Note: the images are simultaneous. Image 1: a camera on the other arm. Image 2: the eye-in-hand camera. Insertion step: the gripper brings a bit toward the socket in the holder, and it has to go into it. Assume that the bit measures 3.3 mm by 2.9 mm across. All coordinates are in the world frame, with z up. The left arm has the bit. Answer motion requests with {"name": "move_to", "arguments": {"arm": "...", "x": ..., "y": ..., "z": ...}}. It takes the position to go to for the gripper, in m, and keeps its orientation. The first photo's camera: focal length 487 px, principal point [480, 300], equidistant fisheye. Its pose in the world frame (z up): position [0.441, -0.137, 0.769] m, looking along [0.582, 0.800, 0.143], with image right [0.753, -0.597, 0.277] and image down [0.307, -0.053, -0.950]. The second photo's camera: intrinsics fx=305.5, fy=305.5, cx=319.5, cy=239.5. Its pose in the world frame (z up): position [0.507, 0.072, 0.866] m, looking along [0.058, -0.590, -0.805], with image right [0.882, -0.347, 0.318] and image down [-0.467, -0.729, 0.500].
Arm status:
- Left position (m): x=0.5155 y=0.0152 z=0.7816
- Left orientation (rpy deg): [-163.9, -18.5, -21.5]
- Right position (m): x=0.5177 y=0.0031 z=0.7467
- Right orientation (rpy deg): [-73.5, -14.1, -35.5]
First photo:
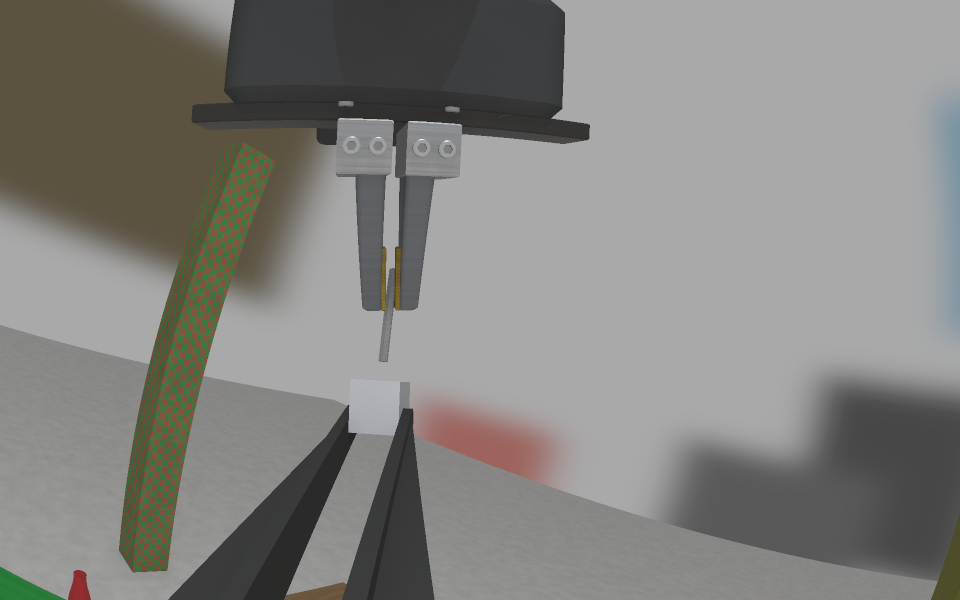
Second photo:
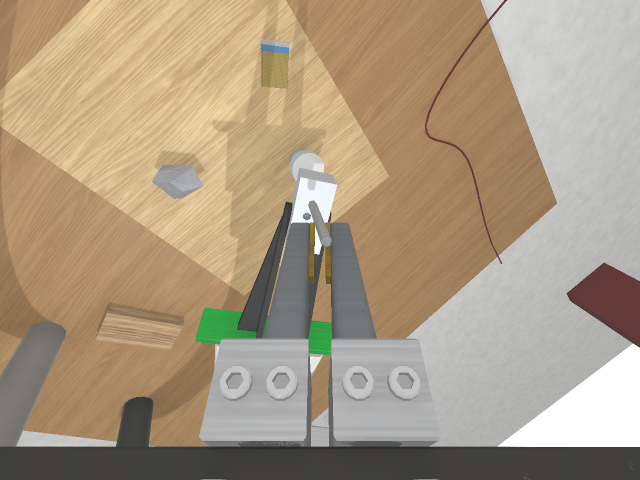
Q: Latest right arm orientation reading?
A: [-73.5, -14.1, -35.5]

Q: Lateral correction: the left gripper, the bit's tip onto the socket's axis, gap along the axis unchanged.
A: {"name": "move_to", "arguments": {"arm": "left", "x": 0.5108, "y": 0.0088, "z": 0.7819}}
